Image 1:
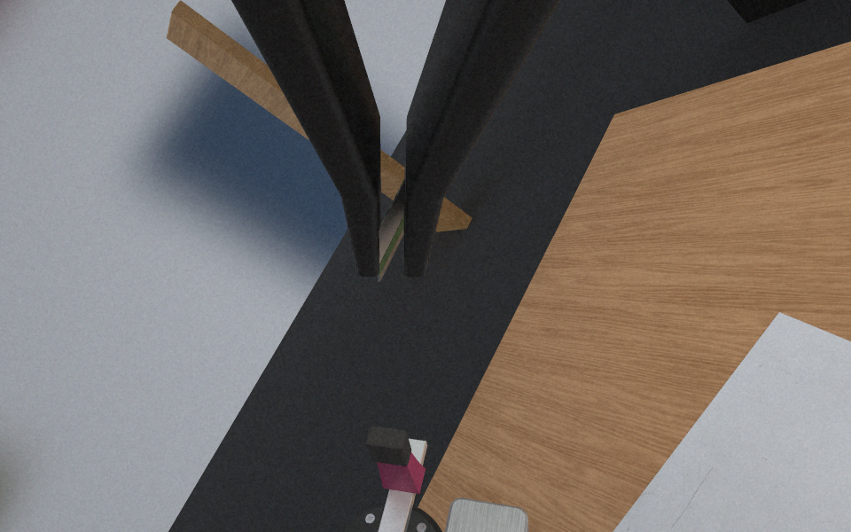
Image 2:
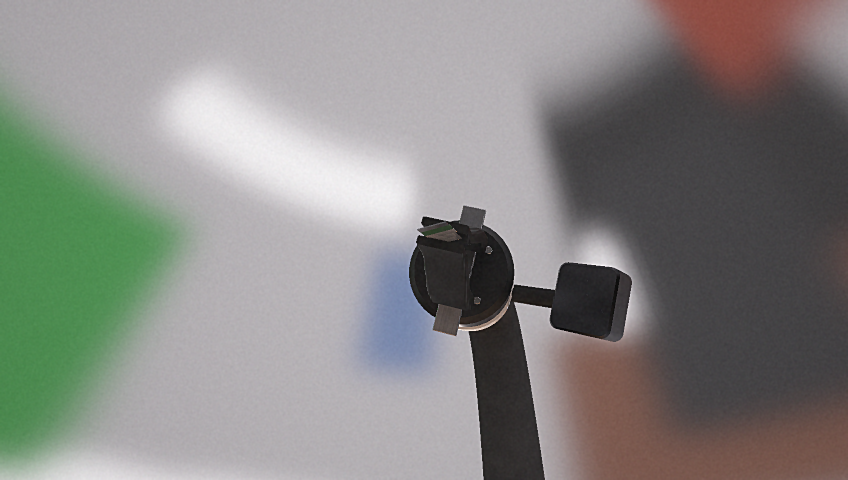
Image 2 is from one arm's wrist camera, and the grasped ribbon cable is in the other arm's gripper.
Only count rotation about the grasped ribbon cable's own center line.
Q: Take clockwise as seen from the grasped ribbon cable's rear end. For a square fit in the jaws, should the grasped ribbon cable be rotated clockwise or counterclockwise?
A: Counterclockwise
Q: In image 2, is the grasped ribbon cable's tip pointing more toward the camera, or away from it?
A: Toward
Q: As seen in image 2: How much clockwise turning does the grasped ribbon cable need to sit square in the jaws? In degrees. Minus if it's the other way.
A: 24
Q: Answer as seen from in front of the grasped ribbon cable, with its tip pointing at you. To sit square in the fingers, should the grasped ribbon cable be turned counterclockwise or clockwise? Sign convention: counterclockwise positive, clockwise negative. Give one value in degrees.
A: -24
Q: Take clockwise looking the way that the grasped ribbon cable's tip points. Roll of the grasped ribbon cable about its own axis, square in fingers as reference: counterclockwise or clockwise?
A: Clockwise
